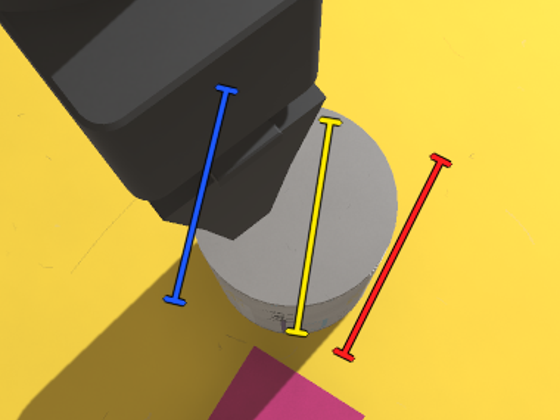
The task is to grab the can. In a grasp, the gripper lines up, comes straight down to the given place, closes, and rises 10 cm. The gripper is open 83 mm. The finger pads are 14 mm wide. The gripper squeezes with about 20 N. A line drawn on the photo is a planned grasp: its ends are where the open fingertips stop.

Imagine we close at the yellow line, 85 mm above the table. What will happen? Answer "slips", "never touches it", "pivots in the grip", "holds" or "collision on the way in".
holds
